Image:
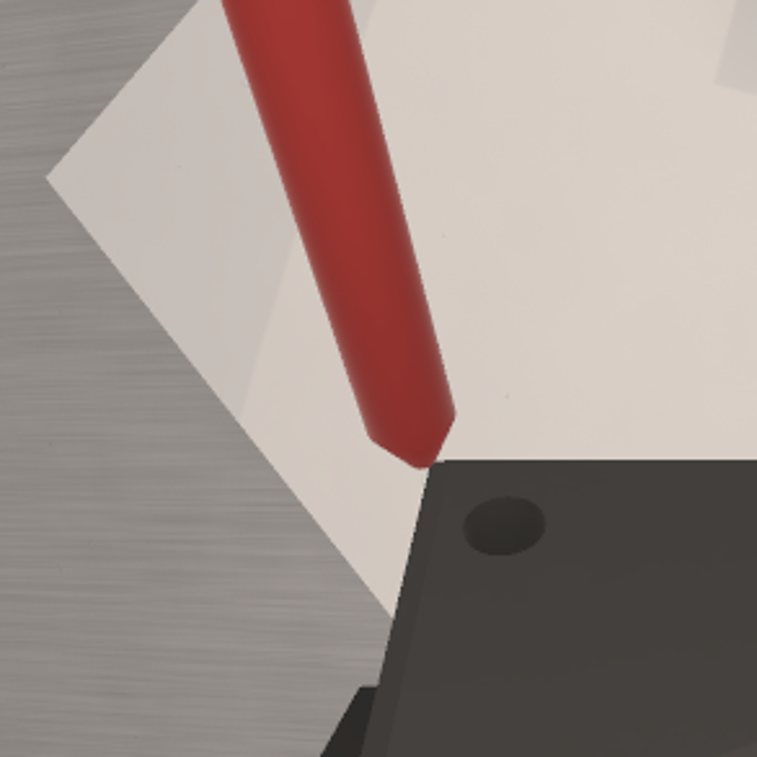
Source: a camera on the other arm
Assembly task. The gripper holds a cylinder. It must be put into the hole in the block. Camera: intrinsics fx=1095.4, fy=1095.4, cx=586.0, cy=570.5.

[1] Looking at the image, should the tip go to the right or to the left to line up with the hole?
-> Right
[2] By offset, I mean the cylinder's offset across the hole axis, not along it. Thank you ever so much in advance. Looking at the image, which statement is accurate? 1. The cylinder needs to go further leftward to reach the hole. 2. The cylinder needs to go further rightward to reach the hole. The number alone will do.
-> 2
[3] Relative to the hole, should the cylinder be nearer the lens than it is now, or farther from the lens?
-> Farther
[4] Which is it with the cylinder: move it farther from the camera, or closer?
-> Move it farther from the camera, 2 mm.
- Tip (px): (423, 461)
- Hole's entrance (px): (504, 525)
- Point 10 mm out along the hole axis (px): (486, 409)
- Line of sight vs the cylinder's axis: 51°
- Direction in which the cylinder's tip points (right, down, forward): [0.12, 0.68, 0.72]
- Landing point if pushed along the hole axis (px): (444, 561)
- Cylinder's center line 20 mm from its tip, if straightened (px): (354, 141)
